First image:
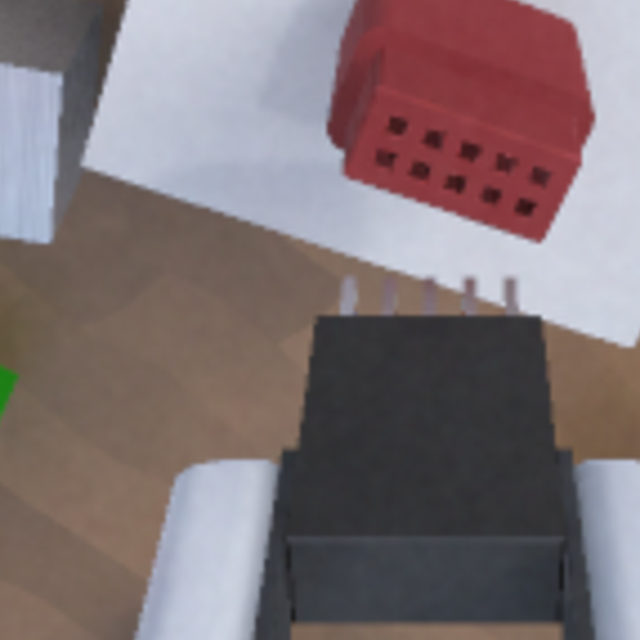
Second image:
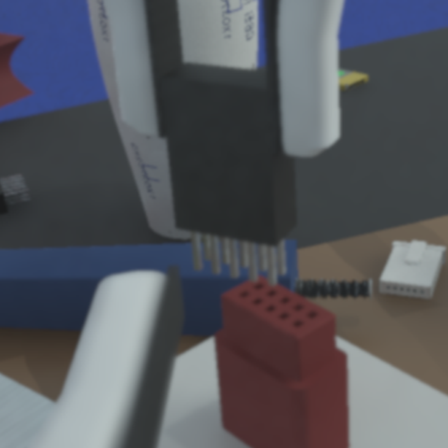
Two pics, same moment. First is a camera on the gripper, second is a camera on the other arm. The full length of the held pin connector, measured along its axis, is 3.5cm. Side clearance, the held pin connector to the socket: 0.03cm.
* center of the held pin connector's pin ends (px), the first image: [430, 299]
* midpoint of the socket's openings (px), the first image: [461, 168]
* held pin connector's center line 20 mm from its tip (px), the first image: [427, 443]
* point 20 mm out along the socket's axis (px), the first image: [464, 285]
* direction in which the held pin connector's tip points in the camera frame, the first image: [0.00, -0.52, 0.86]
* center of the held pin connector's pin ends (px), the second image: [239, 271]
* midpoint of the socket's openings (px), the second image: [277, 303]
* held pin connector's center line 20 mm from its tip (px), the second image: [231, 163]
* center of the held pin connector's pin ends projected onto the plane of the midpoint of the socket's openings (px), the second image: [243, 323]
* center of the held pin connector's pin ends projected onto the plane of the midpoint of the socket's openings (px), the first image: [430, 239]

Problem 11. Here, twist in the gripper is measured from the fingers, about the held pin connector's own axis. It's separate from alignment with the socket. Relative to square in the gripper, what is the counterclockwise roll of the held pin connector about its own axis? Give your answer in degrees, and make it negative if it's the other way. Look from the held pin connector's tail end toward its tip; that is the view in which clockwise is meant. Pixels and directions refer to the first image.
0.0

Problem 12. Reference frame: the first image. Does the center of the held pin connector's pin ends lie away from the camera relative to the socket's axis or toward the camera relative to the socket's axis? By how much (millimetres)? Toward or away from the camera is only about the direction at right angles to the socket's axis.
7.4 mm away

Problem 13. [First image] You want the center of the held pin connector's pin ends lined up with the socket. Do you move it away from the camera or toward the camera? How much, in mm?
7.4 mm toward

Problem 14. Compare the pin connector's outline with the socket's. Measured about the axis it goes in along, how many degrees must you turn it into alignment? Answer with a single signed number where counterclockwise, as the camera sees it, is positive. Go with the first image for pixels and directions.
-21.3 degrees

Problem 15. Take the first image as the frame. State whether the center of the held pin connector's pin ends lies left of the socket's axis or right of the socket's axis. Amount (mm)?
2.9 mm left

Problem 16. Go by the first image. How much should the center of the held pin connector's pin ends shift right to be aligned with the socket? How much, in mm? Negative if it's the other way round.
2.9

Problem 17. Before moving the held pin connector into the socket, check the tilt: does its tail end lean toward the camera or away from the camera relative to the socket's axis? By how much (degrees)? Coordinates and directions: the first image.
0.0 degrees

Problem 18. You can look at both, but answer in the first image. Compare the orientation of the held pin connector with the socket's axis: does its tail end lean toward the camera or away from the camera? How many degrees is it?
0.0 degrees
